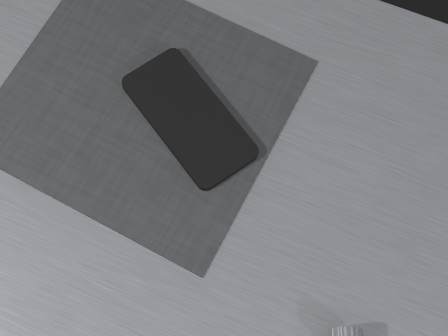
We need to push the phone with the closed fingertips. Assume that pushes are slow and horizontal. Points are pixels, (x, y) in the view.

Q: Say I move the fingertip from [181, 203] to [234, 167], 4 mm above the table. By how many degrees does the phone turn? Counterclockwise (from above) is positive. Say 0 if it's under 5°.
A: 24
